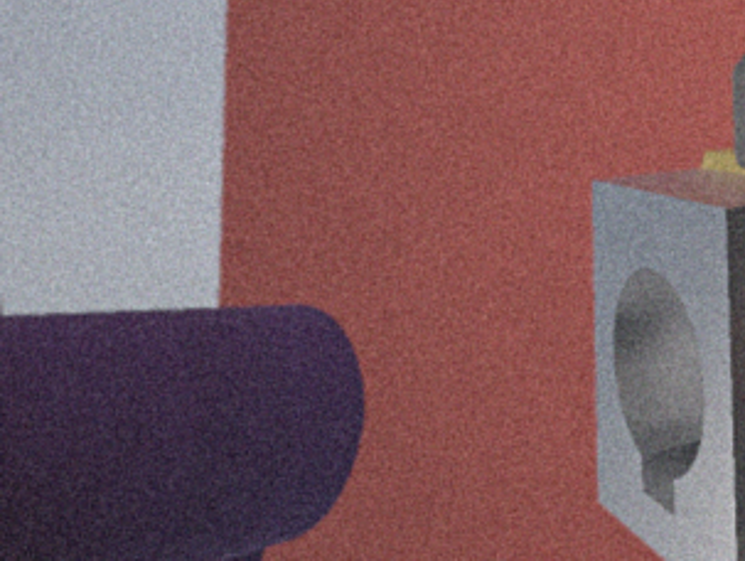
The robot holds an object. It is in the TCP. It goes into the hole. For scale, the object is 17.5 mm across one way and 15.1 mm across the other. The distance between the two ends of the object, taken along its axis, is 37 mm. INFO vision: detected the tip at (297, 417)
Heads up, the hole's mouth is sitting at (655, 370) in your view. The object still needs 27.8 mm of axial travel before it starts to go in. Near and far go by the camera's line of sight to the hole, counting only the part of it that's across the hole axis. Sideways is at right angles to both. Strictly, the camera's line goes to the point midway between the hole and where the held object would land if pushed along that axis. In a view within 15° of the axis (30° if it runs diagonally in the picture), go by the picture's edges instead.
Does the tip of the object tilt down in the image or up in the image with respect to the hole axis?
Down
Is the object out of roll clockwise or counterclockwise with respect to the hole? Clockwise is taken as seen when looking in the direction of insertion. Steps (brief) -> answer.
Across its tip, its midline runs from (260, 533) to (332, 305)
Matched to the hole, that would run from (271, 539) to (321, 301)
So it's rolled about 9° clockwise
=> Clockwise
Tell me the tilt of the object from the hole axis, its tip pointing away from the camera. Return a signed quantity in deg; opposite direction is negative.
32
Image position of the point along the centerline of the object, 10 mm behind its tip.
(155, 438)
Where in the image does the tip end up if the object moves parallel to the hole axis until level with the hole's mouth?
(654, 339)
